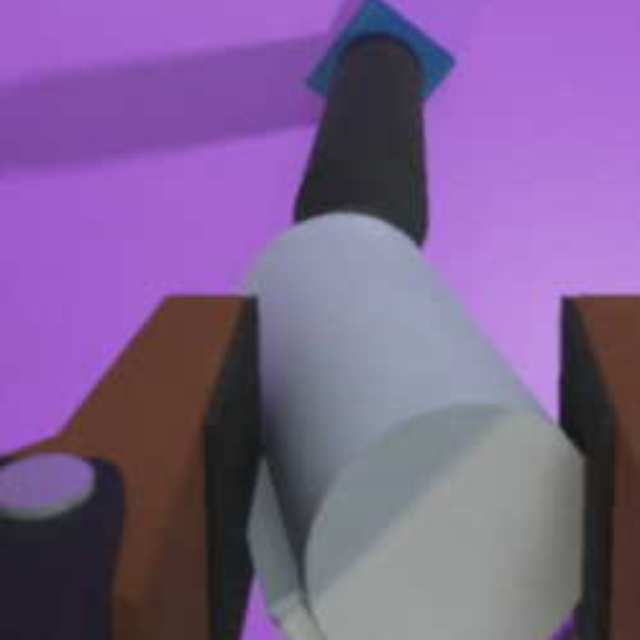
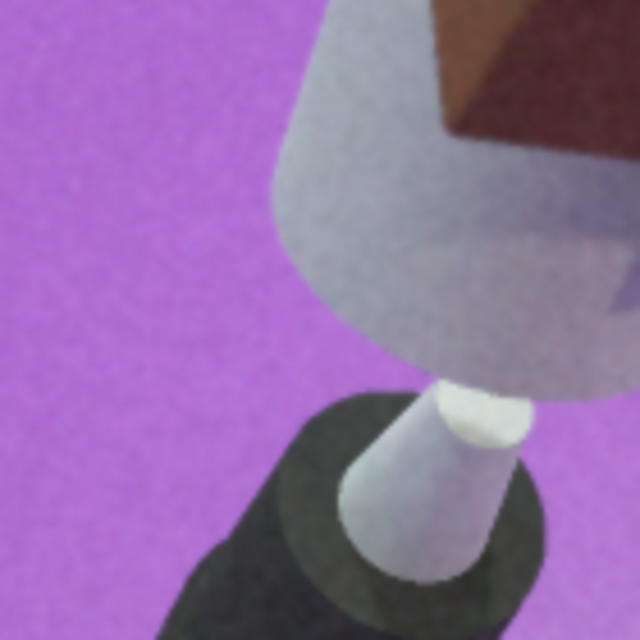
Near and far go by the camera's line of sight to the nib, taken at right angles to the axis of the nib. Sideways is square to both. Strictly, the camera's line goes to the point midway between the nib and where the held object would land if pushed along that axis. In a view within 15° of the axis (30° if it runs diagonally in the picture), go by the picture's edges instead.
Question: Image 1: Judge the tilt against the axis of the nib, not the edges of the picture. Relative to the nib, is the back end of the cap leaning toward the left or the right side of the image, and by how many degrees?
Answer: Toward the right side, 15 degrees
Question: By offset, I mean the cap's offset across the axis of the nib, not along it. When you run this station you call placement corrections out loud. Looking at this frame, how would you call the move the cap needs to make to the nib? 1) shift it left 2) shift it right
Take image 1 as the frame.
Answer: 2
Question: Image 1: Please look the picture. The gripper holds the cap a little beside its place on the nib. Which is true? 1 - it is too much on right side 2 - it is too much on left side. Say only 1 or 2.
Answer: 2
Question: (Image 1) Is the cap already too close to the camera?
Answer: Yes
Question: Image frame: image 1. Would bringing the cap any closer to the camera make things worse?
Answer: Yes
